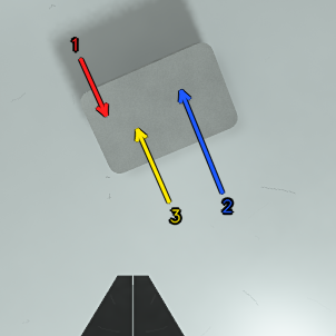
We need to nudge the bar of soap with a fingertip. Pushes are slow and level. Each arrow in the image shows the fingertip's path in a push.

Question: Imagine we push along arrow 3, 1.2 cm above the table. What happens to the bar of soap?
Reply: It slides, and turns clockwise by about 25° (seen from above).
